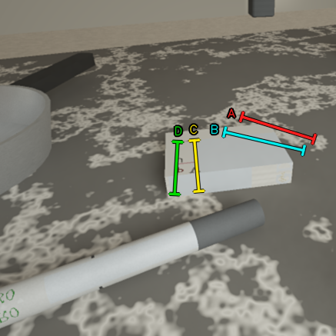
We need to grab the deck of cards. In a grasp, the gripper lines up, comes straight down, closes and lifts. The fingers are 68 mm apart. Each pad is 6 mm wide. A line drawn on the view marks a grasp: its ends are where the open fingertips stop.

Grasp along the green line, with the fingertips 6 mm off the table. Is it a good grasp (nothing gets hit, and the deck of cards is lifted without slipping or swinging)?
Yes
